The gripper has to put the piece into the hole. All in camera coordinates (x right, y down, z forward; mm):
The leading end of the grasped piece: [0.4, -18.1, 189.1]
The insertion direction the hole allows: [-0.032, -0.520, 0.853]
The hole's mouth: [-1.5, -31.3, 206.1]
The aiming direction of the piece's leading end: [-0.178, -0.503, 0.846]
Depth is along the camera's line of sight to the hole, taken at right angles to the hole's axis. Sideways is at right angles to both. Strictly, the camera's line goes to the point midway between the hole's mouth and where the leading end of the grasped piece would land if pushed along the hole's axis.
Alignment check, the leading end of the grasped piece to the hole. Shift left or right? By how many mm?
left, 1 mm
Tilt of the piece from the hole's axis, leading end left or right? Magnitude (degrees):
left, 8°
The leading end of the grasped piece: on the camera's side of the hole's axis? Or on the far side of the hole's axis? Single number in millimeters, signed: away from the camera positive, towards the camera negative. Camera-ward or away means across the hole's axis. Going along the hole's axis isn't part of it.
+2
